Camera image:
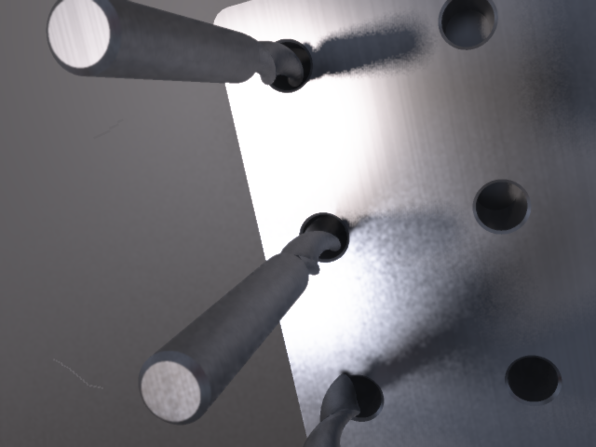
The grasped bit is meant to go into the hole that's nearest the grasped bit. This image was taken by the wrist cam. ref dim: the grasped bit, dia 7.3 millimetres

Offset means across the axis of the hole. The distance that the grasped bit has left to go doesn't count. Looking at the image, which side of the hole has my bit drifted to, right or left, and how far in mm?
Left, 2.6 mm
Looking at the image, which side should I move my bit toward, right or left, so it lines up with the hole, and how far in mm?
Right, 2.6 mm
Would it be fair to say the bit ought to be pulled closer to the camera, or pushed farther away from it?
pushed
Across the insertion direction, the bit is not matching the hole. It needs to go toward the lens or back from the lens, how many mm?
Back from the lens, 1.1 mm.
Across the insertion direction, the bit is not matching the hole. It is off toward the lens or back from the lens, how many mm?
Toward the lens, 1.1 mm.
